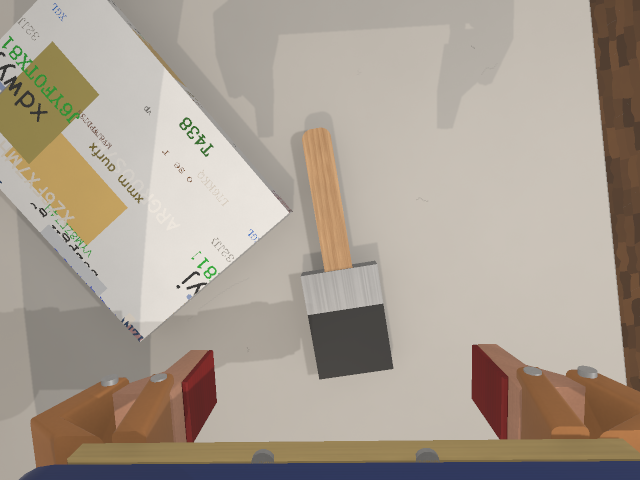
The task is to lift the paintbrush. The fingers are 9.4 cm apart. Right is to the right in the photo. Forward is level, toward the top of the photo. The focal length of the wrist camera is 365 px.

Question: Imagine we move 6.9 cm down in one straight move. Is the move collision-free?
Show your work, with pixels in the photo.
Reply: Path of the gripper's tip: [341, 373] to [339, 314]
Height above the table: 11.5 cm to 4.6 cm
Nothing is in the way.
Answer: Yes.
